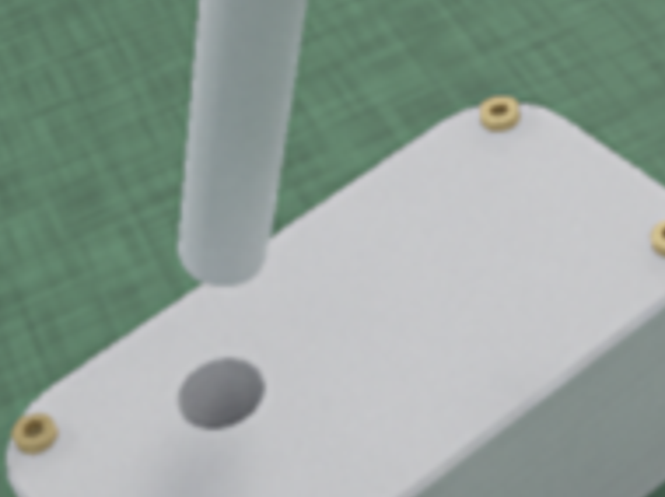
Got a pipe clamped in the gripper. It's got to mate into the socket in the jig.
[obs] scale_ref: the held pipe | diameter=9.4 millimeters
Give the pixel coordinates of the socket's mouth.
(221, 393)
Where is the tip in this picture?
(223, 249)
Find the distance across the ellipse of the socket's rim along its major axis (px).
92
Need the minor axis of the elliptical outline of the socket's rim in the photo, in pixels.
69
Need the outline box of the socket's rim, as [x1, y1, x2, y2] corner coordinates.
[176, 357, 265, 430]
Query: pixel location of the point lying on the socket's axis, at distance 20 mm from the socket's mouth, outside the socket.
(176, 270)
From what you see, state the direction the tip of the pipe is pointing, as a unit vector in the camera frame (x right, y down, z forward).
[-0.08, 0.62, 0.78]
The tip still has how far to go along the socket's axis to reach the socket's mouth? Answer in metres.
0.016 m
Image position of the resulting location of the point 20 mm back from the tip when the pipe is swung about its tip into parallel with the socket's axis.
(177, 113)
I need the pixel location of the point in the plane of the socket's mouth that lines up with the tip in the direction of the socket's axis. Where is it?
(255, 345)
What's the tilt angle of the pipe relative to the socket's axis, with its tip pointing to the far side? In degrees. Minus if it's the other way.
+15.9
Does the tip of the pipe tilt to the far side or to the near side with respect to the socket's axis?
Far side
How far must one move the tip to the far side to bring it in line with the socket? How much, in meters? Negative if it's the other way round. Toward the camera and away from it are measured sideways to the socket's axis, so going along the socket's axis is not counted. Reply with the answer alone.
-0.005
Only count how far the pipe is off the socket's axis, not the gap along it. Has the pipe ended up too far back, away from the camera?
Yes
